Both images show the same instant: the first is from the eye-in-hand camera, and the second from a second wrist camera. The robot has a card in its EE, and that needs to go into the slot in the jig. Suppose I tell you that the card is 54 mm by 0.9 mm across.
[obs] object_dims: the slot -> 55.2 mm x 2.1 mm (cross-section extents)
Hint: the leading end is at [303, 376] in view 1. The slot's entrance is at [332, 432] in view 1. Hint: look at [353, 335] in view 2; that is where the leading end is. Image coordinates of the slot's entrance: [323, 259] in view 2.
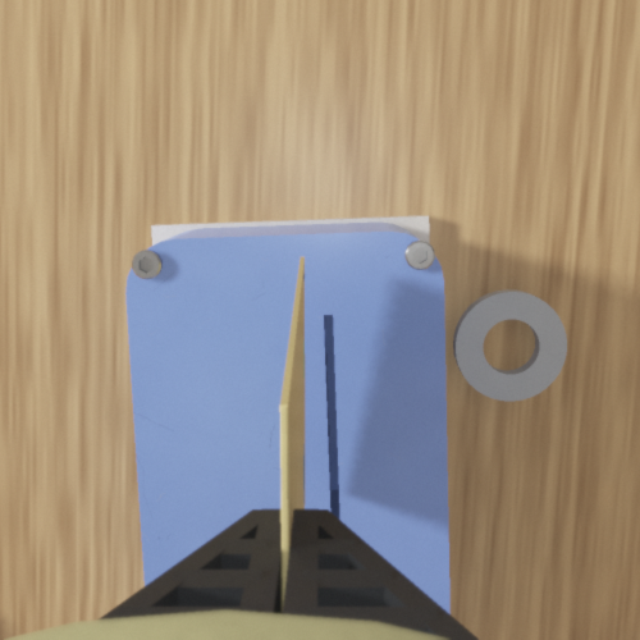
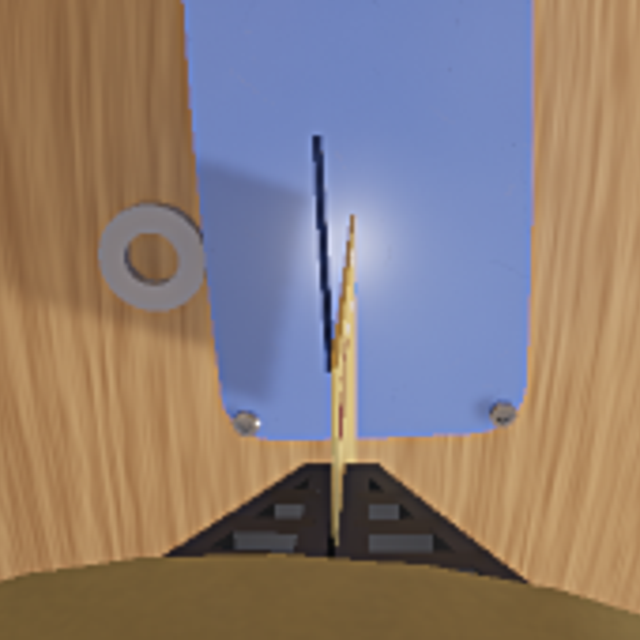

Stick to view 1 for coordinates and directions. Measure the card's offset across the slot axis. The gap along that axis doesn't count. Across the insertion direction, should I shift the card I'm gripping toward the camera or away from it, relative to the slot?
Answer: I should shift it away from the camera.

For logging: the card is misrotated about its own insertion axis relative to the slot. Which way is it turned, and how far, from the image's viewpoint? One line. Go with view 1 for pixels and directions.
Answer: clockwise 2 degrees

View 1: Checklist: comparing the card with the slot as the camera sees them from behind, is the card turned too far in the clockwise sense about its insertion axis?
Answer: Yes

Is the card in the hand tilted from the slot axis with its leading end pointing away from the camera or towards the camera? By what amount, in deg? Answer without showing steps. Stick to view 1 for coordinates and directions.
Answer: towards, 5 degrees
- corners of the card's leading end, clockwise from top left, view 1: [300, 263], [304, 263], [305, 483], [301, 483]
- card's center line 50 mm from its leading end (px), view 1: [295, 481]
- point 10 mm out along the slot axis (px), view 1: [332, 446]
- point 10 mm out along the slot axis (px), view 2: [321, 276]
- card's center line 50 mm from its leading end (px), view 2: [346, 438]
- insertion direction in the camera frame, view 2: [-0.01, -0.30, 0.95]
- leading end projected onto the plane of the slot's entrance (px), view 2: [354, 322]
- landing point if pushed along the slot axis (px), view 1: [304, 368]
